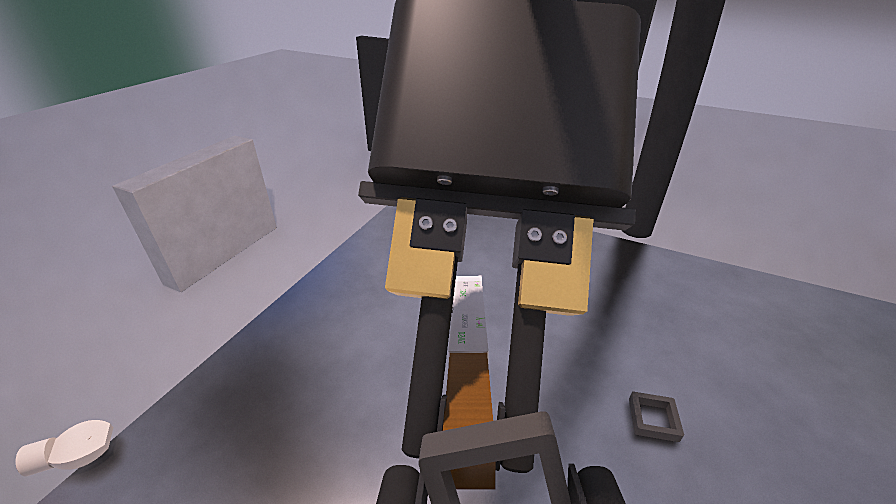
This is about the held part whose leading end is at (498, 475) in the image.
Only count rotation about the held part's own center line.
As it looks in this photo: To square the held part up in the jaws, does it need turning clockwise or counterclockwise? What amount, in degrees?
13° clockwise

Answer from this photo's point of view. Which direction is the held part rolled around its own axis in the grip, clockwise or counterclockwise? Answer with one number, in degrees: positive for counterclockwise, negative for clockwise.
13

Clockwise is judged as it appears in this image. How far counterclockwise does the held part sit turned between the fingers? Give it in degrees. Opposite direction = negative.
13
